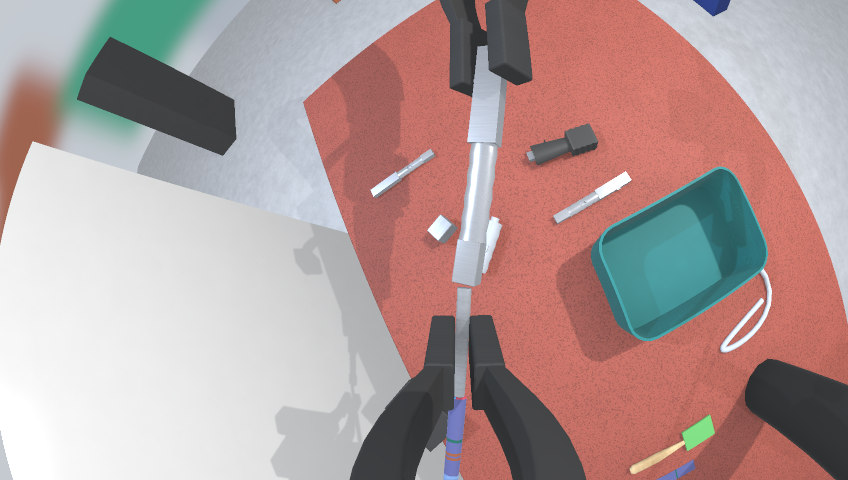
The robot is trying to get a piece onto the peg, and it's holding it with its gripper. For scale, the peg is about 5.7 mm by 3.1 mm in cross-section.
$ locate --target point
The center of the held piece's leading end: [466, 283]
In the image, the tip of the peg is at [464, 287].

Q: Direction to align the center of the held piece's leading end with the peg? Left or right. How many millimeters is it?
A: 0.6 mm left
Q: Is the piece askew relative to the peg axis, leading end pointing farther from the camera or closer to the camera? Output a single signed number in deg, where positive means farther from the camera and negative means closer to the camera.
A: 2
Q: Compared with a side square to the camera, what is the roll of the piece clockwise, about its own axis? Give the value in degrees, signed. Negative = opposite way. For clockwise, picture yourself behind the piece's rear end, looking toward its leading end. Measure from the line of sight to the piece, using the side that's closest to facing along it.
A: 22
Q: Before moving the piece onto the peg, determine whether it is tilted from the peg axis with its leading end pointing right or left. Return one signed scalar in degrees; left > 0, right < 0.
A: 6
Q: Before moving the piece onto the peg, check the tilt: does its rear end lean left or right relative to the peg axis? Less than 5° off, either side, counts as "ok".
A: right
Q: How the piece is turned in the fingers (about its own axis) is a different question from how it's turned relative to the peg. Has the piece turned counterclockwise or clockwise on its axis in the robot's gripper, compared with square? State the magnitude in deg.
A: 22° counterclockwise
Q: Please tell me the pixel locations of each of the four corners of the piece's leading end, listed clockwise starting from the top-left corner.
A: [451, 281], [458, 279], [480, 284], [473, 287]
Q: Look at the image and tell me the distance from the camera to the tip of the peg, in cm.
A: 12.0 cm
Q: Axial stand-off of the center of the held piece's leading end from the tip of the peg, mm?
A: 1.3 mm
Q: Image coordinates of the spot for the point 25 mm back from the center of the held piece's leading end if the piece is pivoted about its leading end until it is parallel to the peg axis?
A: [468, 220]
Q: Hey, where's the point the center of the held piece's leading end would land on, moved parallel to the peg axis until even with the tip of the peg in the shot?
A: [465, 286]
